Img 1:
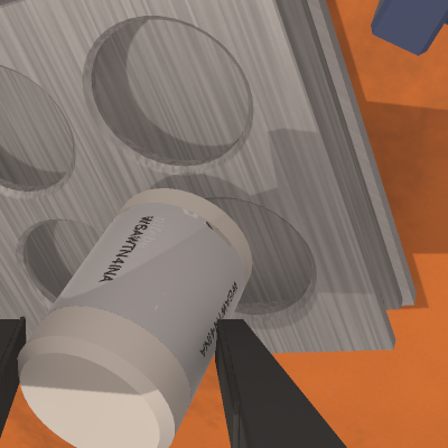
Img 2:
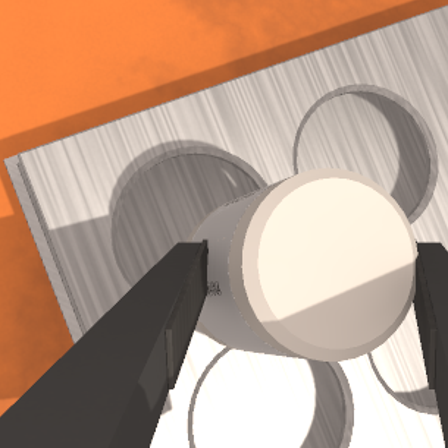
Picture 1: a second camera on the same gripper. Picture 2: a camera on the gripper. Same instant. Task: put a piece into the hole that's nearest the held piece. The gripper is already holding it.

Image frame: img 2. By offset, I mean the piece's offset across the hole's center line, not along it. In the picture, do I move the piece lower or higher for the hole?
Move it higher in the picture.

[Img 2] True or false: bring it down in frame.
False

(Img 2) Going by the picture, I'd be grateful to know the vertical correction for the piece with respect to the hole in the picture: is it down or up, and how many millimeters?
Up, 10 mm

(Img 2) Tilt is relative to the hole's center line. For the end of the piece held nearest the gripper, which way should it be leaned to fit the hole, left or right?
left

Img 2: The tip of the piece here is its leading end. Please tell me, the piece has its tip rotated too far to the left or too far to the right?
Too far to the left.

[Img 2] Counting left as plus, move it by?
10 mm
